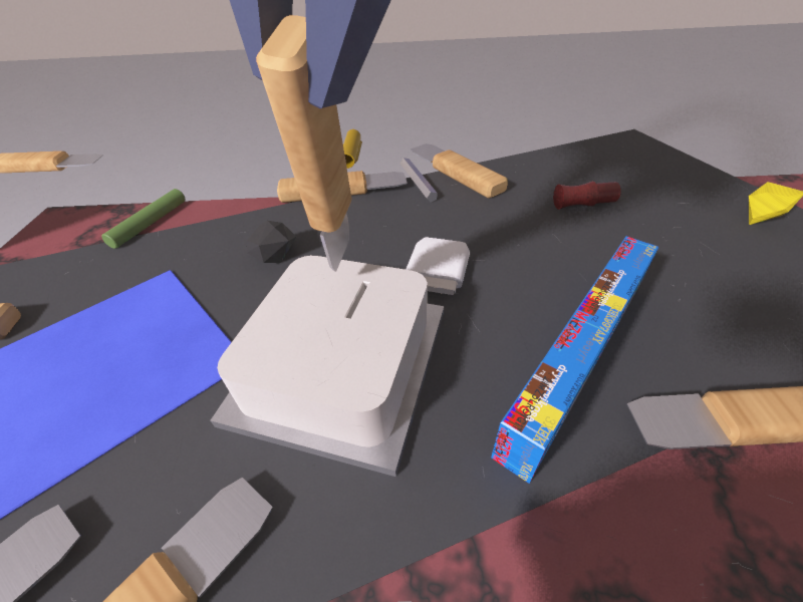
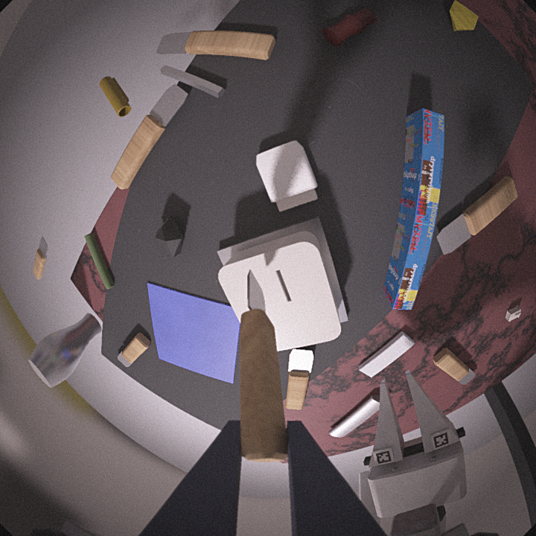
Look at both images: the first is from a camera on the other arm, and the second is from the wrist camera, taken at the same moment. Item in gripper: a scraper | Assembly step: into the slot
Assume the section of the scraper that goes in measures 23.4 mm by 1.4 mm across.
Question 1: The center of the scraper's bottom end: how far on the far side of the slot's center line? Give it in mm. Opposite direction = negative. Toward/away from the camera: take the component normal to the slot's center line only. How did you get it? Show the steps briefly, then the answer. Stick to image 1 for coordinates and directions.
Image 1: tip at (342, 256), slot at (357, 299)
Image 2: tip at (256, 280), slot at (283, 286)
Let g be the gap along the axis, d the offset away from image 1's camera, and s the offset to the right in image 1
s ≈ -3.9 mm
In image 1 it looks 21.6 mm out along the axis: 0.73 g + 0.69 d + 0.01 s = 21.6
In image 2 it looks 0.1 mm out along the axis: 0.48 g - 0.47 d - 0.75 s = 0.1
Solving: g = 12.2 mm, d = 18.5 mm
Final answer: 18.5
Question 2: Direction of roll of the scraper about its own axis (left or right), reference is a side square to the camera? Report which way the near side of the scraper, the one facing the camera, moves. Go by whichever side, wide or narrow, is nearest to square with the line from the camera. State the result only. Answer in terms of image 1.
Left
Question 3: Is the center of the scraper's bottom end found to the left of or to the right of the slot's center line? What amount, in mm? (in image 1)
Left, 3.9 mm
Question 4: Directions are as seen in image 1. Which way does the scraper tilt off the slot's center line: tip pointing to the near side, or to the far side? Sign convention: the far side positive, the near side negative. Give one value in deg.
19
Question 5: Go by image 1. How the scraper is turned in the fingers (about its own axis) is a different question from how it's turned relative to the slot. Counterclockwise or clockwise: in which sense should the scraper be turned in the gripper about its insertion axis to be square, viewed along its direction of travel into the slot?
Clockwise
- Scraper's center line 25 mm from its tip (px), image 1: (334, 224)
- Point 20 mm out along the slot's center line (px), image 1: (352, 266)
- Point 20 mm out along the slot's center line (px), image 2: (280, 301)
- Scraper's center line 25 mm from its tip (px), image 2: (257, 309)
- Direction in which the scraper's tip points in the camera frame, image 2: [-0.07, -0.61, 0.79]
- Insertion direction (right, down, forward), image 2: [0.17, -0.39, 0.90]
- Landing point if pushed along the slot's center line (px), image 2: (259, 272)
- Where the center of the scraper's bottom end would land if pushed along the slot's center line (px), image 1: (345, 275)
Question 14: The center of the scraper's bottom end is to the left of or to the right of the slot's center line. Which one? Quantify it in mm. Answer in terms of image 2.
Left, 18.5 mm
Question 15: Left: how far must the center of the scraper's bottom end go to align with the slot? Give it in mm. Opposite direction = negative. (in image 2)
-18.5
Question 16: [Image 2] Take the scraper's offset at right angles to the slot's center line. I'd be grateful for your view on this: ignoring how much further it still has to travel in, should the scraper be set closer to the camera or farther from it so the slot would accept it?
farther
